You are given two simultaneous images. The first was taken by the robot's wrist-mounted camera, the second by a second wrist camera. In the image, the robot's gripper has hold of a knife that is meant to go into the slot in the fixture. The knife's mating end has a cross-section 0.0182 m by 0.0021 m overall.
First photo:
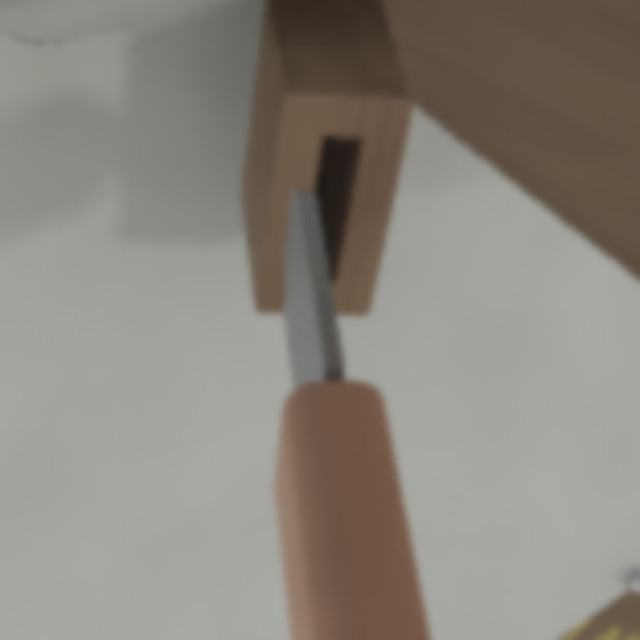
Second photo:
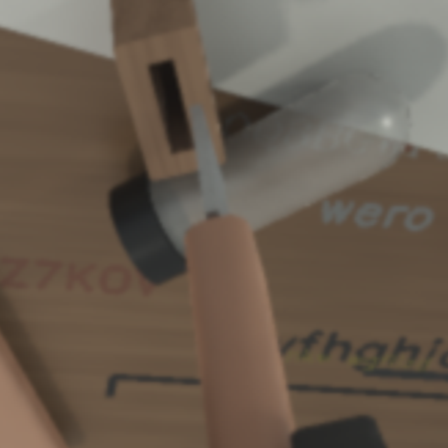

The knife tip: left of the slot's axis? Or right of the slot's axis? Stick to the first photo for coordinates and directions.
left
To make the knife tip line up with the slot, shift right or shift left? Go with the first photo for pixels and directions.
right
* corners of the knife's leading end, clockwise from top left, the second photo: (195, 106), (201, 105), (211, 138), (205, 139)
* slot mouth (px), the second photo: (172, 108)
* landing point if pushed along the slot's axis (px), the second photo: (201, 109)
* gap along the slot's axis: 4 mm
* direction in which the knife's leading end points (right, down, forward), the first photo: [-0.02, -0.76, 0.65]
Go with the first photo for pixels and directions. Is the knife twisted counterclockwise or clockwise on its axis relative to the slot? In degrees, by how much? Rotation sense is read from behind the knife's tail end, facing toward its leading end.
counterclockwise, 3°
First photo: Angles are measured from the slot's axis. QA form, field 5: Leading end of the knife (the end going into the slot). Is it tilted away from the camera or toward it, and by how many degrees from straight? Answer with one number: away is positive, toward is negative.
-2°
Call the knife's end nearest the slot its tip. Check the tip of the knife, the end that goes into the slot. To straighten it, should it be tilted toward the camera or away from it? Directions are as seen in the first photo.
Away from it
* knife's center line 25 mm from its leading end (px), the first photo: (312, 348)
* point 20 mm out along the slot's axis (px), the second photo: (180, 171)
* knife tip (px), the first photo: (292, 218)
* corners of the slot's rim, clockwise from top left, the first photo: (322, 135), (363, 137), (336, 282), (298, 281)
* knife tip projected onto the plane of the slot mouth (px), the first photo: (289, 198)
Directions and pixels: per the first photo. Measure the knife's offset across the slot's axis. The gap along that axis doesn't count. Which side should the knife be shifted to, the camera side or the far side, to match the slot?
The far side, 3 mm.
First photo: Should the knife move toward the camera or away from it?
away
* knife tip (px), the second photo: (203, 122)
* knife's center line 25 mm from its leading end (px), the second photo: (216, 201)
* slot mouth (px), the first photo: (329, 212)
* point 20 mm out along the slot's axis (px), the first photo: (348, 305)
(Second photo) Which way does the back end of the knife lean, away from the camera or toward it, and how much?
Toward the camera, 2 degrees.
